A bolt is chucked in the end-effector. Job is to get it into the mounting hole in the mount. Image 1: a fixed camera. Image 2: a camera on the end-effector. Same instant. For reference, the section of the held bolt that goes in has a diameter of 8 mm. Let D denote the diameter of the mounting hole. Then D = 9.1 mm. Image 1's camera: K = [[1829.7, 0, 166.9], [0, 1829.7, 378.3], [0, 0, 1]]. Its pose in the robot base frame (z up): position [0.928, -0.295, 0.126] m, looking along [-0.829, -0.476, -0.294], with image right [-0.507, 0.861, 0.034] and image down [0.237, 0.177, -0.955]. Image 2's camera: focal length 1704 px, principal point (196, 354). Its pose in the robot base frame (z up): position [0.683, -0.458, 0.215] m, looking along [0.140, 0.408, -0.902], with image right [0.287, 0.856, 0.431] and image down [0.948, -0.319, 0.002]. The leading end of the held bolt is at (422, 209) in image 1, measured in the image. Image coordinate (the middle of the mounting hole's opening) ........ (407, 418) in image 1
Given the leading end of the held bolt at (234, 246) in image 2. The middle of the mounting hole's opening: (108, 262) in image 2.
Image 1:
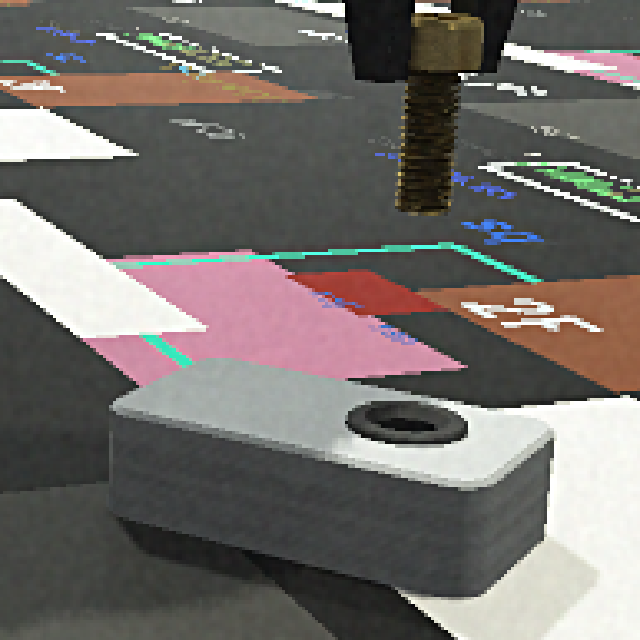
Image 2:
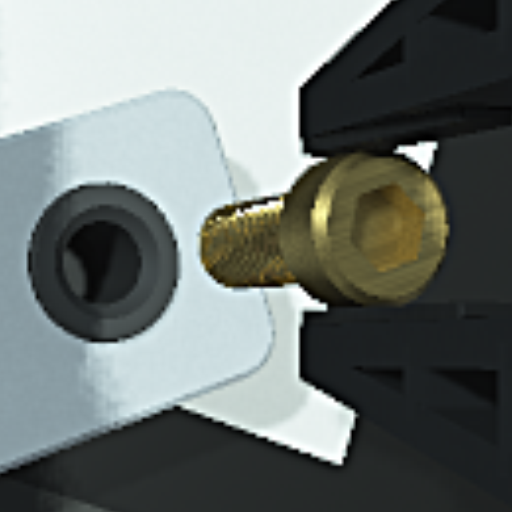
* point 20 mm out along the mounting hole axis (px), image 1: (417, 281)
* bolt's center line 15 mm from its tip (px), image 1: (431, 100)
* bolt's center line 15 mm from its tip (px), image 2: (316, 236)
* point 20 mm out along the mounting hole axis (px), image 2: (187, 252)
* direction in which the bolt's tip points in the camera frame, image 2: [-0.43, 0.00, 0.90]
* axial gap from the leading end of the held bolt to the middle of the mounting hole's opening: 30.1 mm
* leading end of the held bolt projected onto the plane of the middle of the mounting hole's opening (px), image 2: (107, 262)
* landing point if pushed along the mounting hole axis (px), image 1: (406, 418)

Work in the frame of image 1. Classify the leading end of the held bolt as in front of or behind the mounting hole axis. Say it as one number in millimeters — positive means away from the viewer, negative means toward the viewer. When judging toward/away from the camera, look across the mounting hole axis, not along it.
0.0
